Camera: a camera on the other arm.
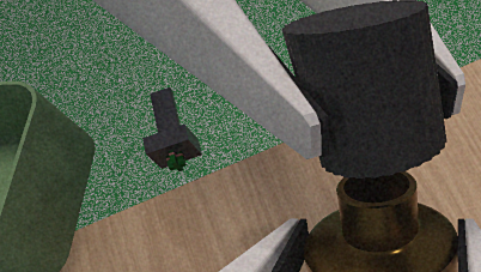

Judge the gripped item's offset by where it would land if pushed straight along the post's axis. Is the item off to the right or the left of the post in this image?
The right
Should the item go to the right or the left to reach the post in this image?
The left
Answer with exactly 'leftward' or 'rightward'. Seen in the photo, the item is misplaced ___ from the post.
rightward
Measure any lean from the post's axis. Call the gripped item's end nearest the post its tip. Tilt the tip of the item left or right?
Left
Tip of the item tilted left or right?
Right
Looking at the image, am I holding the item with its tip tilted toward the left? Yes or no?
No
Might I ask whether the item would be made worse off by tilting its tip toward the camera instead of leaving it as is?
Yes
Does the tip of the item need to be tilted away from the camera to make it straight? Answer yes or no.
yes
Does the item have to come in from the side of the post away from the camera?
No
